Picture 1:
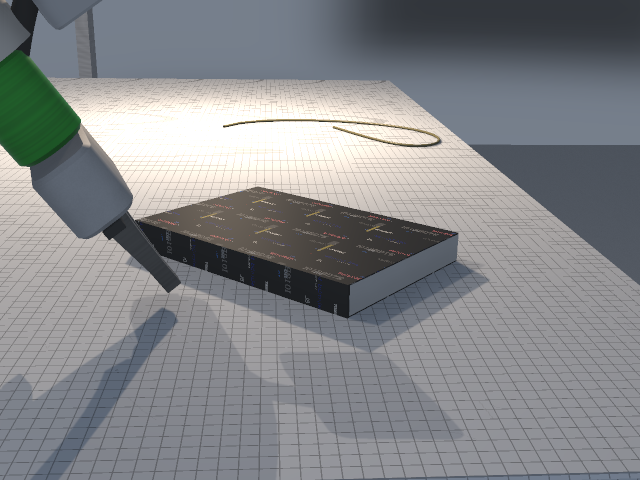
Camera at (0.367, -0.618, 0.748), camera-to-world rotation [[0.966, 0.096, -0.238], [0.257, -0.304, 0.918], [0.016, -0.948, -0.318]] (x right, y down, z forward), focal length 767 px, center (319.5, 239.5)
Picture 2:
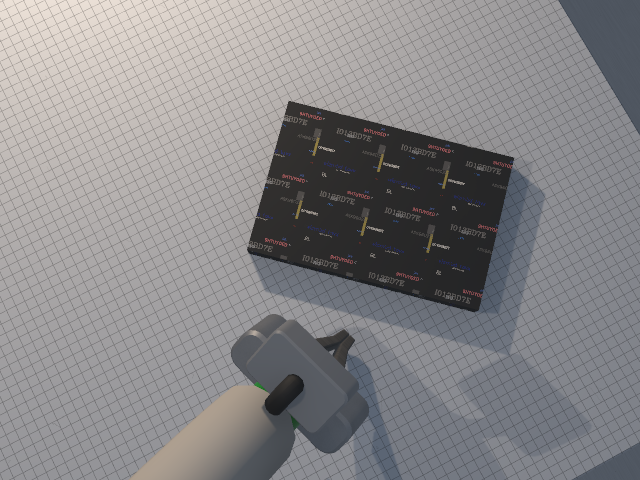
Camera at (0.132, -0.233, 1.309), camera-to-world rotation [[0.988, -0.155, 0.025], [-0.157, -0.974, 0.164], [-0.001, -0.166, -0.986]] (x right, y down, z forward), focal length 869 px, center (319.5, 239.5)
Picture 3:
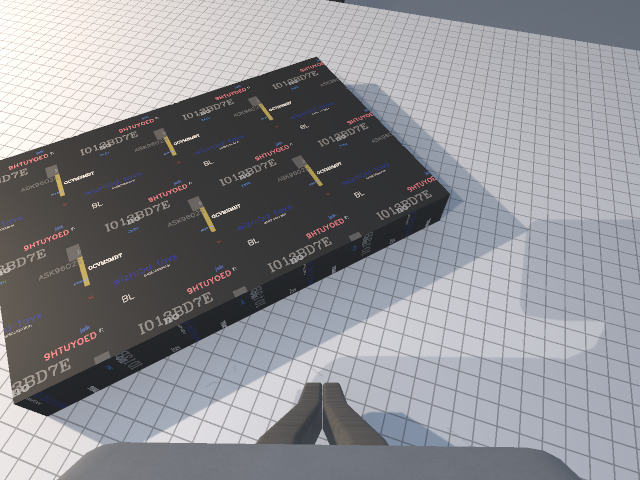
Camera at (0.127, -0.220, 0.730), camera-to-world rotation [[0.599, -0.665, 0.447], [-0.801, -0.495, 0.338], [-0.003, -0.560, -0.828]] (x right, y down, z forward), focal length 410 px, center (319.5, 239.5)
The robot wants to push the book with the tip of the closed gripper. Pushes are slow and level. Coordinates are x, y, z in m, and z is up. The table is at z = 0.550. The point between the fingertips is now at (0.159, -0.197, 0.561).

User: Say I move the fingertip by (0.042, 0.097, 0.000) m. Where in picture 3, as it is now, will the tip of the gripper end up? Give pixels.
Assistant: (220, 213)

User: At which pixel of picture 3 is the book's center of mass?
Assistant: (214, 193)

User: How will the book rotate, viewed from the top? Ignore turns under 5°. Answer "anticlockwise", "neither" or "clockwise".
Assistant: neither

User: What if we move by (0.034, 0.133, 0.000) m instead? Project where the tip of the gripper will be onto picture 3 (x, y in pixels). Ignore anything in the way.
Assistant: (162, 191)

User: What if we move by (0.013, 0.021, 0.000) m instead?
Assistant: (301, 338)
